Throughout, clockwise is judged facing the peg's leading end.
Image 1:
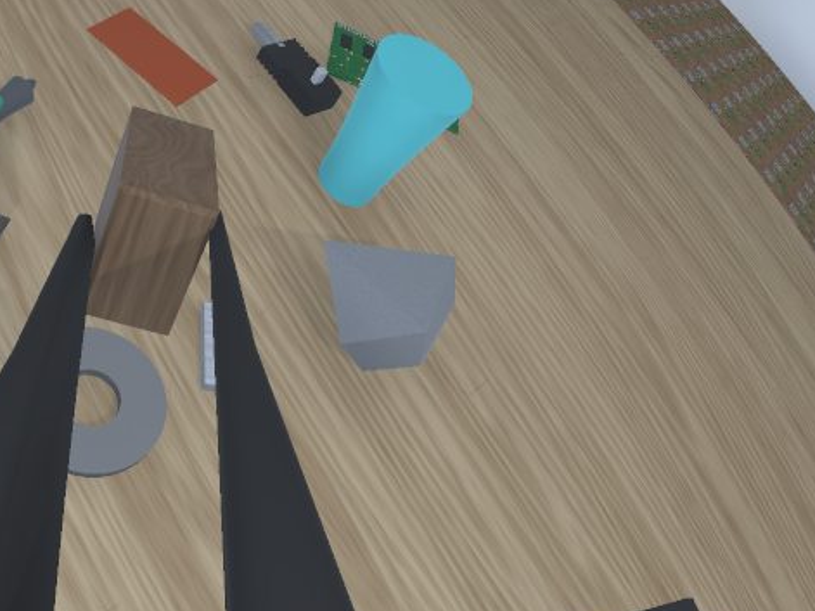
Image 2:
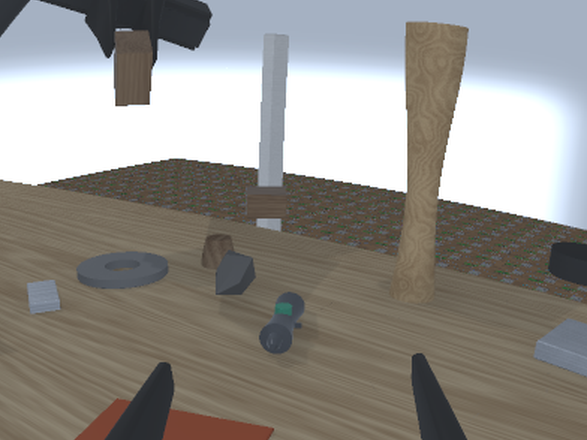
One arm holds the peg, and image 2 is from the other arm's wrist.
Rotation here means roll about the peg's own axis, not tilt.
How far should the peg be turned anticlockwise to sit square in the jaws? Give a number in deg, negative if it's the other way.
-21
